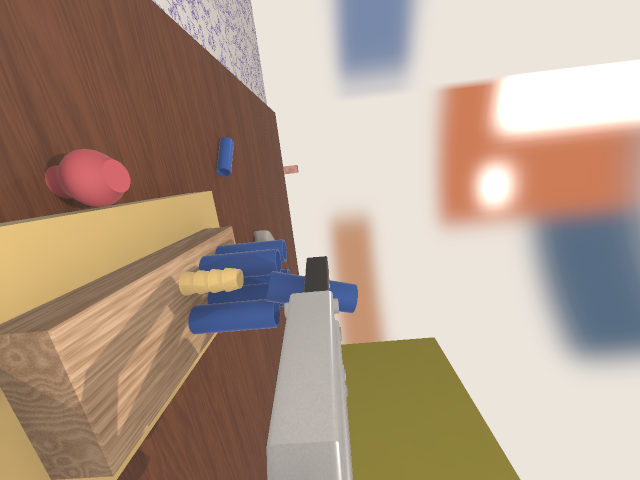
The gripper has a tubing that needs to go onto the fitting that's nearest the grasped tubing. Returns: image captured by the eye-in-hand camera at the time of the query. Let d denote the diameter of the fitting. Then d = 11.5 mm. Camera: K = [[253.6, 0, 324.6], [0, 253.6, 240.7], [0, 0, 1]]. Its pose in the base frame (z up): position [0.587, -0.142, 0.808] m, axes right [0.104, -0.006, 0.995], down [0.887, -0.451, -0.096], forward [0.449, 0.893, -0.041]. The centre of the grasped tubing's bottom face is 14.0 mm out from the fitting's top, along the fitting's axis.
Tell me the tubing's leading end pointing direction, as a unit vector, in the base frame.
[-0.32, -0.04, -0.95]

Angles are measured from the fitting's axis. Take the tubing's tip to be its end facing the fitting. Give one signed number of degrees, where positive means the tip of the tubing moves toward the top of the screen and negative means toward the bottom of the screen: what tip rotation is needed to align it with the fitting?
-14

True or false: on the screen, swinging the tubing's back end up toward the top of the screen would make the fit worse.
False

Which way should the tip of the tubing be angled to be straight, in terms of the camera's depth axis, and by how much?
Away from the camera, 13°

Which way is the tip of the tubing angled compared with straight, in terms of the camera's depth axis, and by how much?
Toward the camera, 13°

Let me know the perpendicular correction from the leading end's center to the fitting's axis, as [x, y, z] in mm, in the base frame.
[-3.2, 3.5, 0.0]

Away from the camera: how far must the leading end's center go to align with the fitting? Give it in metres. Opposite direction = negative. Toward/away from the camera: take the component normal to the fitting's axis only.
0.0011

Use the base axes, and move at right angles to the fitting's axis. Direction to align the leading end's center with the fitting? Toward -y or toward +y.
+y

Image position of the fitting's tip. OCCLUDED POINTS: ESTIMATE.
(240, 278)

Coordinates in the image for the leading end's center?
(269, 285)

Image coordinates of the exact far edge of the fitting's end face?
(243, 278)

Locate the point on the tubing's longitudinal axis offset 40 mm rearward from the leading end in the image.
(351, 298)

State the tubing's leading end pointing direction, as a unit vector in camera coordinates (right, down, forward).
[-0.97, -0.17, -0.14]

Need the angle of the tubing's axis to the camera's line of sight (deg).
87°

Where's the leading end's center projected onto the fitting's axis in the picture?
(269, 275)

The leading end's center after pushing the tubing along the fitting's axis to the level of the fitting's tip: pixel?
(239, 288)
